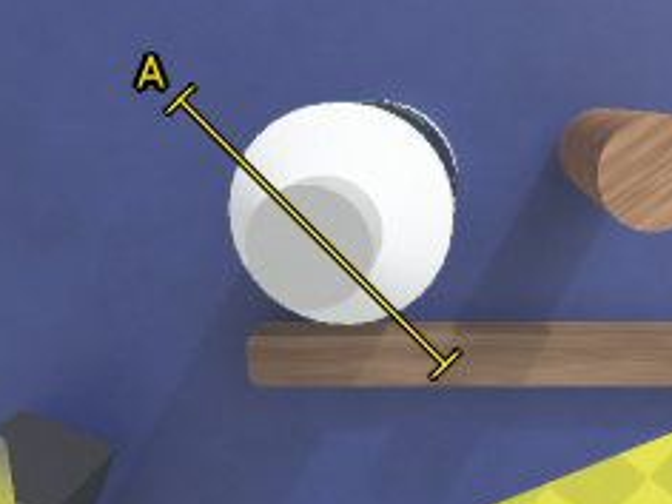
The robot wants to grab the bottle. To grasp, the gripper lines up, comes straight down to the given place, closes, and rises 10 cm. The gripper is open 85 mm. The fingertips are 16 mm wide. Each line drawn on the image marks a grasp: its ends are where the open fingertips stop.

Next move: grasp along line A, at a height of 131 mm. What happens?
It's held firmly, and lifts cleanly.
